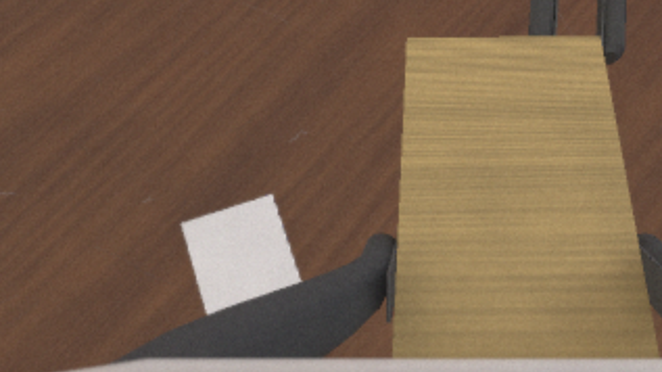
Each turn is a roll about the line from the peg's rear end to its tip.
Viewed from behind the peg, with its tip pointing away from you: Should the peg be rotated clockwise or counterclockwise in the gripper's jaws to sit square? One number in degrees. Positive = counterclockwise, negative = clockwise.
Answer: -1
